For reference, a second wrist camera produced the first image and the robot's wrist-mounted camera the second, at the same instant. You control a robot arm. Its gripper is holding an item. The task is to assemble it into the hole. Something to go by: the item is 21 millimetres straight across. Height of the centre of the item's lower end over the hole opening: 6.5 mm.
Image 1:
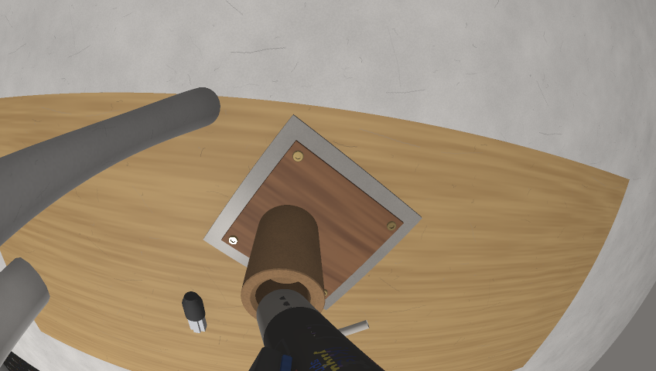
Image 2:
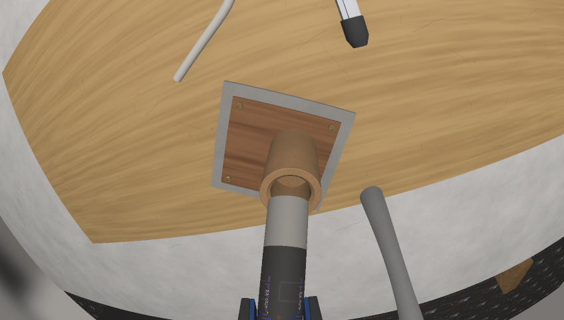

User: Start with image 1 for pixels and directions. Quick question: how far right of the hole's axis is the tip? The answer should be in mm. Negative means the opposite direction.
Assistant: 0.7
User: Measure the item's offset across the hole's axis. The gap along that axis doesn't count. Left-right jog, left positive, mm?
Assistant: 0.7 mm
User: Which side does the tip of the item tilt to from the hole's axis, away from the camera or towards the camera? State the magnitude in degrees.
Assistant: away, 30°
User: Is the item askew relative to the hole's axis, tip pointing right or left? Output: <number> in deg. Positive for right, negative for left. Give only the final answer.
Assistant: -11
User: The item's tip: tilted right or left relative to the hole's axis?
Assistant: left
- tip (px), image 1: [283, 314]
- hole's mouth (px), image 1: [282, 301]
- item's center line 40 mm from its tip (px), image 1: [312, 360]
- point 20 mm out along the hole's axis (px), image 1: [280, 340]
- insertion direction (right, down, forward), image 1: [-0.08, -0.35, 0.93]
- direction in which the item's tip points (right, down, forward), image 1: [-0.32, 0.14, 0.93]
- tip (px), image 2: [288, 202]
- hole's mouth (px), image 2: [290, 195]
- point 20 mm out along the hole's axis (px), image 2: [288, 220]
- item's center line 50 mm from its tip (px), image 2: [281, 301]
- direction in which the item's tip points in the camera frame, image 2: [0.07, -0.86, 0.50]
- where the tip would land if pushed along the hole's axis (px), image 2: [288, 194]
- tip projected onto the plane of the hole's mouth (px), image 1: [284, 302]
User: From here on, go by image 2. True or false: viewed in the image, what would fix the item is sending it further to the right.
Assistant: True
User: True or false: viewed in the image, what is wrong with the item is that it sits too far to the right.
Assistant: False
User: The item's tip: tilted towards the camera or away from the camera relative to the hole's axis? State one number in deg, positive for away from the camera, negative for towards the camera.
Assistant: -32
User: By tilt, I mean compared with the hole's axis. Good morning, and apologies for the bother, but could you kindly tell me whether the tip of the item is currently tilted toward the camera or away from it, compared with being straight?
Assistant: Toward
